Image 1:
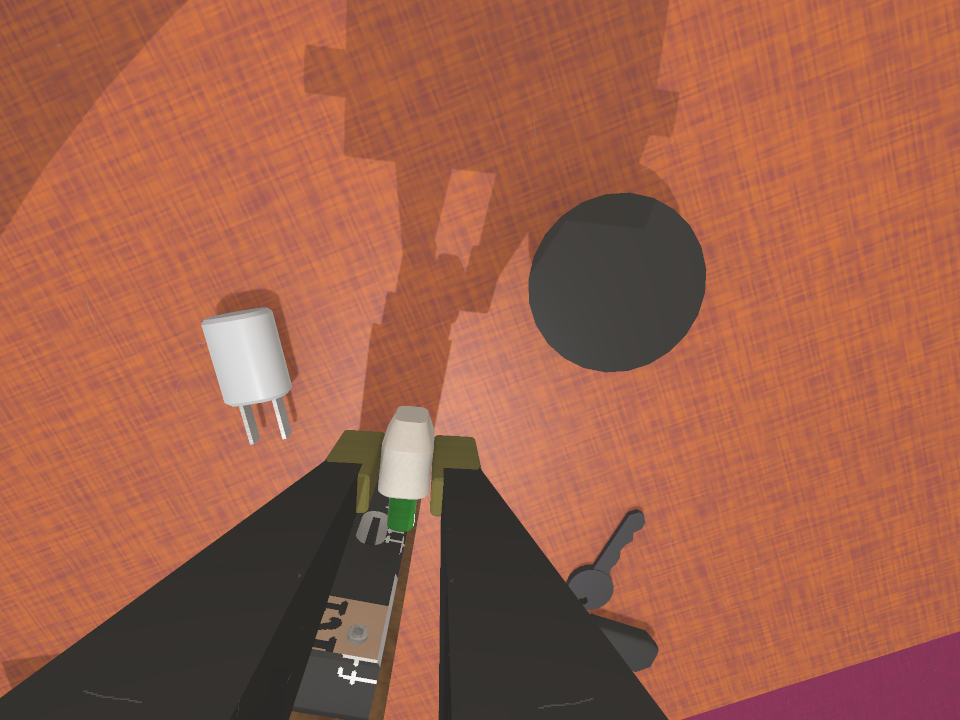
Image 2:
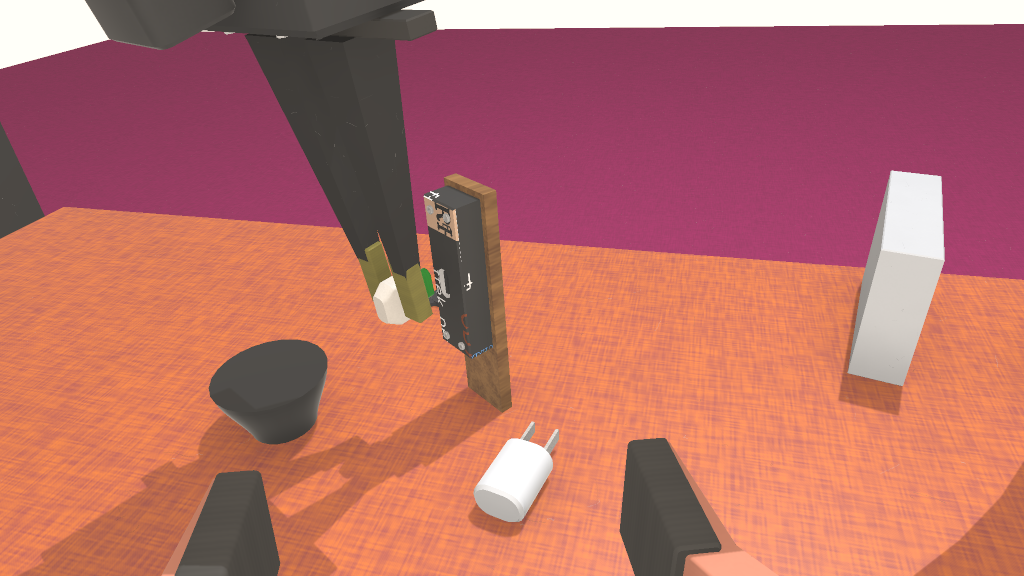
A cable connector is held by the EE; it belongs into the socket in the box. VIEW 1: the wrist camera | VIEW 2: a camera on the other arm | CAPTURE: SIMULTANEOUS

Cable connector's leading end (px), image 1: (401, 517)
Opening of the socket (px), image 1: (373, 527)
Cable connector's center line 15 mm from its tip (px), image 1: (407, 463)
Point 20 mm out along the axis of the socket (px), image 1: (387, 458)
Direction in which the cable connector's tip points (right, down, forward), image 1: [-0.12, 0.97, 0.19]
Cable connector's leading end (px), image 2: (428, 281)
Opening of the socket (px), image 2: (444, 283)
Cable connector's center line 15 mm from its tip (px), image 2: (403, 296)
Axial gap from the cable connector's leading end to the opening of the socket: 4.6 mm
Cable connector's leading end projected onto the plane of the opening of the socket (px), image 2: (436, 277)
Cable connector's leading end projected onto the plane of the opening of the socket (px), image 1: (398, 532)

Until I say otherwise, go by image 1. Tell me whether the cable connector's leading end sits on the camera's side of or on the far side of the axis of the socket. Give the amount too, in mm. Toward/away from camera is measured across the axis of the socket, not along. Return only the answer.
0.7 mm to the camera's side

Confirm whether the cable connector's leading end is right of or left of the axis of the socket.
Right

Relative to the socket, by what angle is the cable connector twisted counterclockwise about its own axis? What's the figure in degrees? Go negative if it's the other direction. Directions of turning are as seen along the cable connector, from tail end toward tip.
2.0

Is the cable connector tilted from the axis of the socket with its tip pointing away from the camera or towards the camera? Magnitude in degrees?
3.3° towards

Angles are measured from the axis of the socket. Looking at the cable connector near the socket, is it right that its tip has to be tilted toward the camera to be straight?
No

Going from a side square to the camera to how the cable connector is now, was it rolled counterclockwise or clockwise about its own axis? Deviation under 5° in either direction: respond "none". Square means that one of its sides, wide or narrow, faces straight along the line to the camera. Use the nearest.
none
